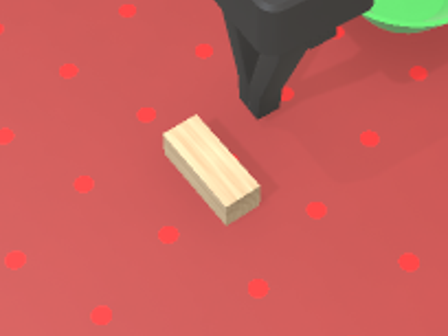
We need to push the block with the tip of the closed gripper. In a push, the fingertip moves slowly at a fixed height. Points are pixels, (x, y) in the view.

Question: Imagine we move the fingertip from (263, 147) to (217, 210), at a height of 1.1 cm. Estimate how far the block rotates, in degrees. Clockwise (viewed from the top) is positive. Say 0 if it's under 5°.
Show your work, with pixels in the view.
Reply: In the view, it goes mostly down.
The center of mass is at (211, 169).
The push's line passes right of the center of mass.
Pushing down, right of the center of mass, turns it clockwise.
Answer: 47
